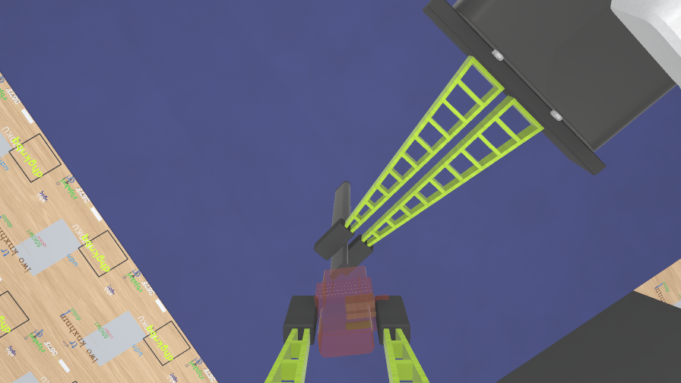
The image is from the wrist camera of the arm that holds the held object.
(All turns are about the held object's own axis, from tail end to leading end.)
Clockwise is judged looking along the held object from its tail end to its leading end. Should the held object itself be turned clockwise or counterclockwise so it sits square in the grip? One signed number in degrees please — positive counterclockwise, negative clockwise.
-7

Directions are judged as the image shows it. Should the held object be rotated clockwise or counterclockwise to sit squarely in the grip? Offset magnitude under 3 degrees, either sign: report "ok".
Clockwise

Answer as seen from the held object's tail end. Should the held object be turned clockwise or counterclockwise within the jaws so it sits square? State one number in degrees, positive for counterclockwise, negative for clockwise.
-7

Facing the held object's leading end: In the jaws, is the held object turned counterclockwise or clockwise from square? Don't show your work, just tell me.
Clockwise
